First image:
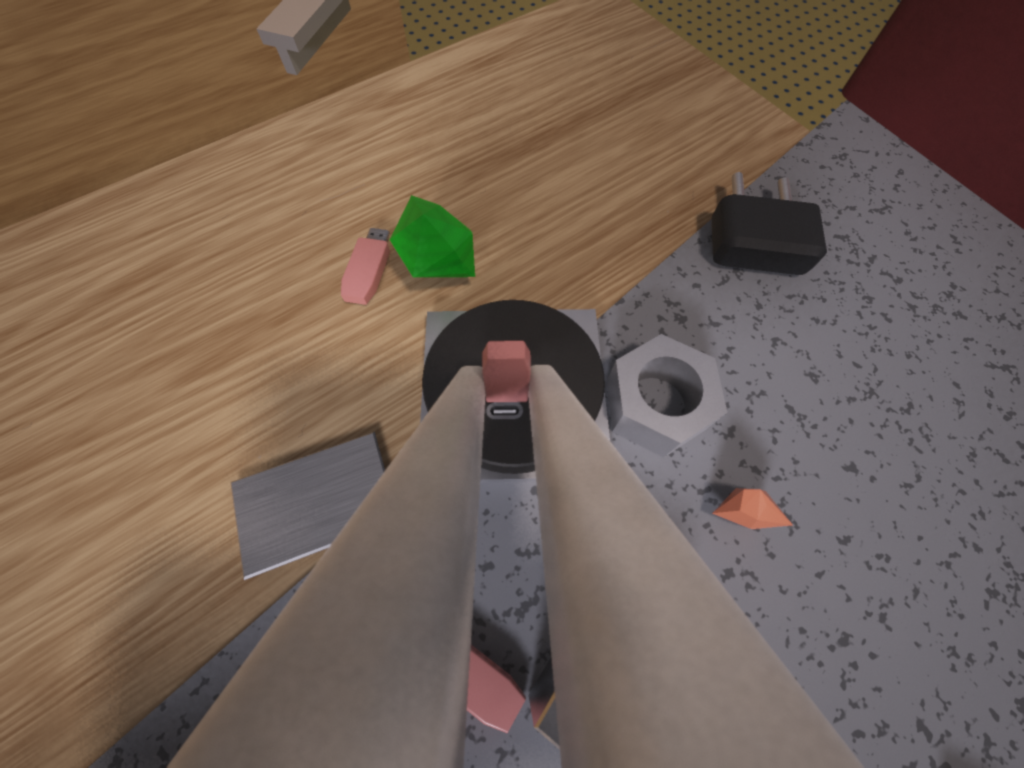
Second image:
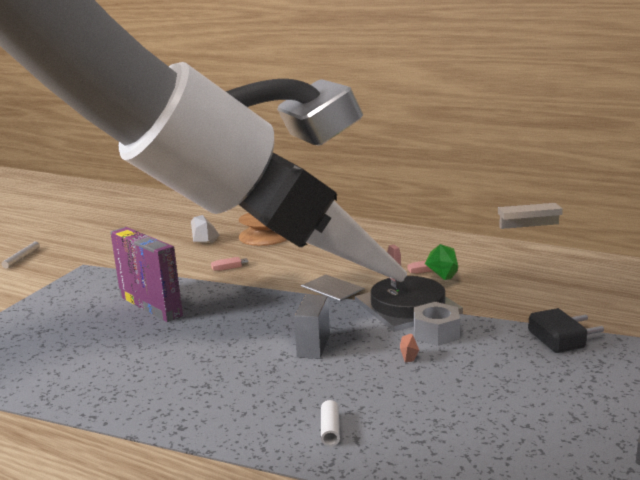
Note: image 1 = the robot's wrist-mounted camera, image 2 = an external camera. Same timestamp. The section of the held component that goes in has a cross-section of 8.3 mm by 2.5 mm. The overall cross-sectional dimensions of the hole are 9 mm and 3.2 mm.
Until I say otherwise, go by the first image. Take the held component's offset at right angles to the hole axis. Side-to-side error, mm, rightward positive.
1 mm
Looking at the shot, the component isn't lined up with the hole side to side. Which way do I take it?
Left
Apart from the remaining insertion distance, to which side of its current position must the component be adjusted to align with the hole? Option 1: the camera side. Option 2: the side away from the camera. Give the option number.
1
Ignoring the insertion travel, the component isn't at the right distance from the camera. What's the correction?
Bring it closer to the camera.
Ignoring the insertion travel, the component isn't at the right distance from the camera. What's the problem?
It's too far from the camera.
